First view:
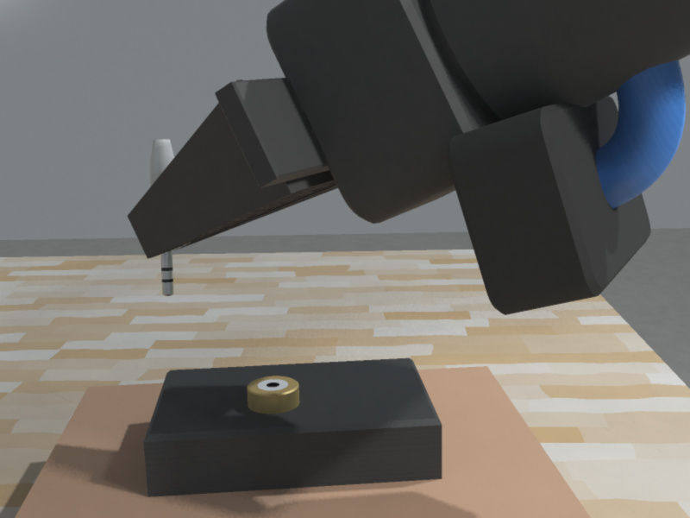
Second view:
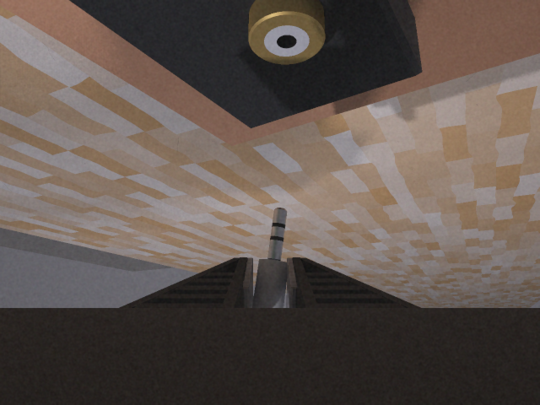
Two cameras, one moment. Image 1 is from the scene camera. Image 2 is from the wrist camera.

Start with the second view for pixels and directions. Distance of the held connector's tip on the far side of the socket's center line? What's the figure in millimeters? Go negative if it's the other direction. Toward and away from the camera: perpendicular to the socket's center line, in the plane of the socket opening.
37
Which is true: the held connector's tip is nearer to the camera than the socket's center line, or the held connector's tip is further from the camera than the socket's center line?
further
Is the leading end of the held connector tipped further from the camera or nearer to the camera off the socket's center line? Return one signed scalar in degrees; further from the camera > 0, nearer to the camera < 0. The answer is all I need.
-4
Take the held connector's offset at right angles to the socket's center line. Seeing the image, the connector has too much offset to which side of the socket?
The left
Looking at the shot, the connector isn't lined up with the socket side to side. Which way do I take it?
Right
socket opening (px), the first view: (272, 384)
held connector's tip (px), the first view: (168, 295)
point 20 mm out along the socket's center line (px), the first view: (269, 319)
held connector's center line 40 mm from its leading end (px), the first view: (162, 164)
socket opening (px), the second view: (286, 41)
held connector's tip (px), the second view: (280, 208)
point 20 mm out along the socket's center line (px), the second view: (288, 132)
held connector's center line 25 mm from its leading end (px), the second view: (268, 305)
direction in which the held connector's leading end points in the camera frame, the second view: [0.13, -0.96, 0.24]
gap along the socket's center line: 23 mm
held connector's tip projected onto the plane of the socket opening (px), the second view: (280, 131)
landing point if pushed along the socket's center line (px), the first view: (173, 366)
